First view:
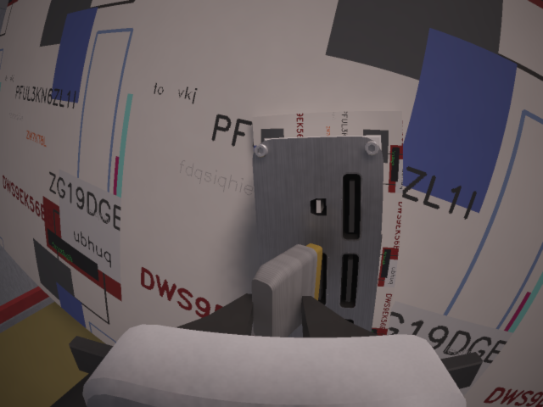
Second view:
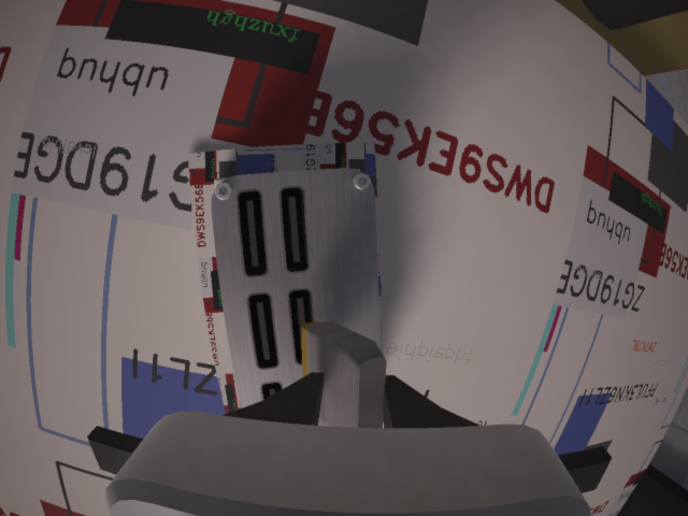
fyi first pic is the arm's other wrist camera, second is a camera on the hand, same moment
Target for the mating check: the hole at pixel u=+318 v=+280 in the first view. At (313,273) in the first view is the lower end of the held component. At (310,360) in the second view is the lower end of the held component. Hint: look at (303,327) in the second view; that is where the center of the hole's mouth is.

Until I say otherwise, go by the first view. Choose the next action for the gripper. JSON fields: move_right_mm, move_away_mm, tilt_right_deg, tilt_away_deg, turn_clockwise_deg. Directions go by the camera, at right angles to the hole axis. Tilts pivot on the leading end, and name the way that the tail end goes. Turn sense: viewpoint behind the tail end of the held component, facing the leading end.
{"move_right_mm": 3.6, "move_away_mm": 9.0, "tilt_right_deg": 19, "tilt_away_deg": -7, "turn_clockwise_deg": -5}
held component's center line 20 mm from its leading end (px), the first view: (290,292)
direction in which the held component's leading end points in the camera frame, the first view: [0.62, -0.22, 0.75]
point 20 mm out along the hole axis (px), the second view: (310,347)
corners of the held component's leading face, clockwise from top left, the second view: (300,323), (319,320), (320,393), (303,397)
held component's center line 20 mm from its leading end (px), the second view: (338,379)
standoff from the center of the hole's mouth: 11.5 mm
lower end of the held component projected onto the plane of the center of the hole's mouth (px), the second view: (306,348)
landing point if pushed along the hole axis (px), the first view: (317,264)
